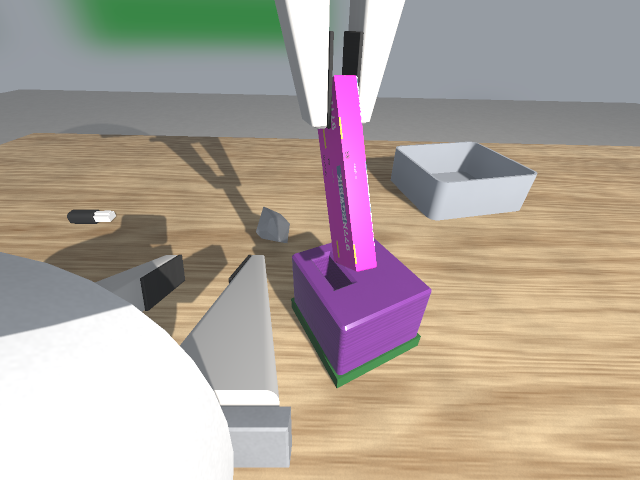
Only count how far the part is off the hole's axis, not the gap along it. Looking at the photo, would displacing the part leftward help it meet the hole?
Yes
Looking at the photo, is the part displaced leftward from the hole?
No
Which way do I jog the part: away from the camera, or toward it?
away
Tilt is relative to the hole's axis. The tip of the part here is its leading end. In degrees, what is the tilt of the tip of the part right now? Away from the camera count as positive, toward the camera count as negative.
-27.5°
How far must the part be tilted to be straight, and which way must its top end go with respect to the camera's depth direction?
27.5 degrees, top end toward the camera
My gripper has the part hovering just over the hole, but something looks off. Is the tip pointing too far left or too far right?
Too far right.
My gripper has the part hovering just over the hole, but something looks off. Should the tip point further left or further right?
Further left.
